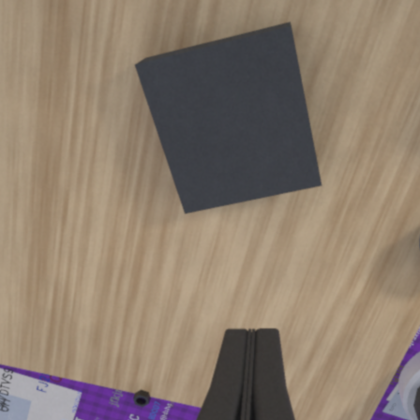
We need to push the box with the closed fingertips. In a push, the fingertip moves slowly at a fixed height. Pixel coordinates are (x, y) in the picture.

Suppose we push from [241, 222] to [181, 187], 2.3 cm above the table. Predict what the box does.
It slides, and turns clockwise by about 25° (seen from above).

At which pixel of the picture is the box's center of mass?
[234, 122]

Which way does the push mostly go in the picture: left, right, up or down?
left
